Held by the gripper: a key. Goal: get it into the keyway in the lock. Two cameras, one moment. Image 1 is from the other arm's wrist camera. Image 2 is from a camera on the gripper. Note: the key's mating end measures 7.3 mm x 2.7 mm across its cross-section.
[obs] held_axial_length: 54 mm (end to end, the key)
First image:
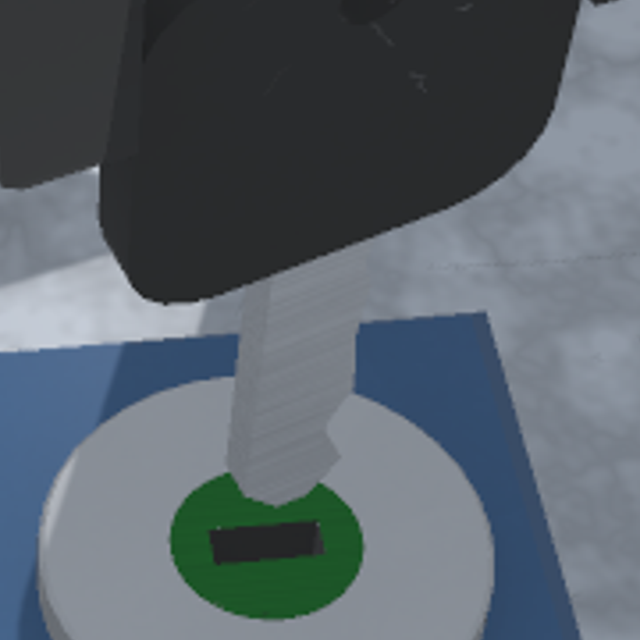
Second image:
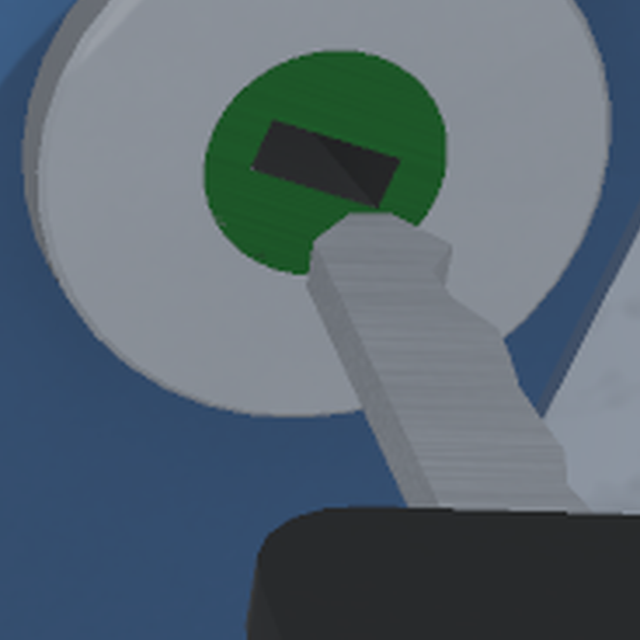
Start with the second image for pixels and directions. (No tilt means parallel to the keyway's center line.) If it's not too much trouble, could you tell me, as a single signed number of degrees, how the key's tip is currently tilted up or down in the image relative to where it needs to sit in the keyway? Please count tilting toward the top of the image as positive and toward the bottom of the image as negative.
+7°
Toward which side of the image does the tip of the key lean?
Right
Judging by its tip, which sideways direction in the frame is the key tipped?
Right
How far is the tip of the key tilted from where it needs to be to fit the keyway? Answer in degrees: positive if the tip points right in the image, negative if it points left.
+3°
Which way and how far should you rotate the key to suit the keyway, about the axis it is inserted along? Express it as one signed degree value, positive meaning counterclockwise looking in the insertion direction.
-18°
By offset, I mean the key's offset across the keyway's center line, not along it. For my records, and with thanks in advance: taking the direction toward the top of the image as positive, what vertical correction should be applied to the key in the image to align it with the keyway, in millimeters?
+1.1 mm
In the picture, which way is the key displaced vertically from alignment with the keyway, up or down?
Down
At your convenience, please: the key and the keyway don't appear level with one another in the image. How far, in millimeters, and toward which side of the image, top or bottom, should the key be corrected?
Toward the top, 1.1 mm
